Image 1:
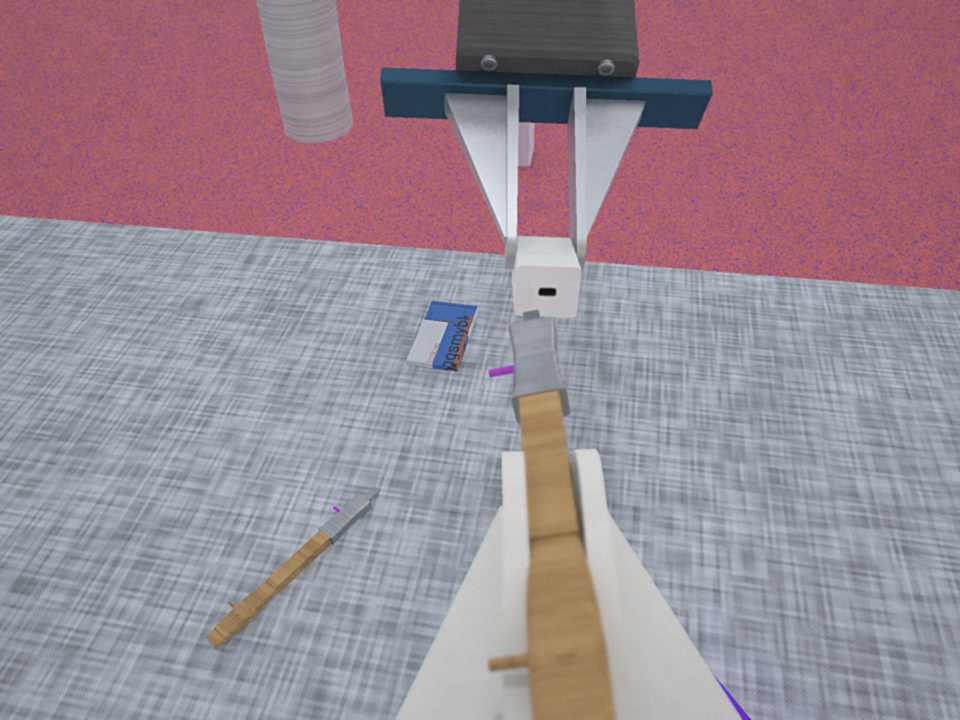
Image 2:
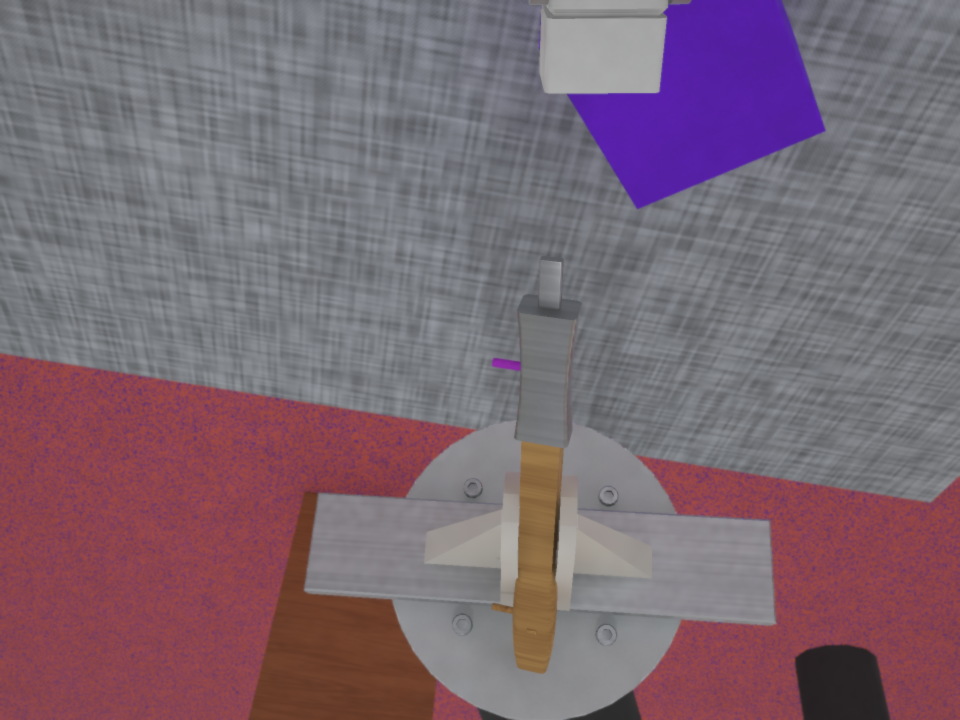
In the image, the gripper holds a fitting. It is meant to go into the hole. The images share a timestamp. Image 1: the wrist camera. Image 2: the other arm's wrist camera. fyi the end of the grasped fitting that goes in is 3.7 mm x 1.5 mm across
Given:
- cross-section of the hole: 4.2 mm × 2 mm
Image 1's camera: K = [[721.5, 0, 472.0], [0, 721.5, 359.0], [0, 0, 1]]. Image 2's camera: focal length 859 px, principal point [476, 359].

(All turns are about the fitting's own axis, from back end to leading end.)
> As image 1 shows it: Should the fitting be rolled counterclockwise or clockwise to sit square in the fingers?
Clockwise
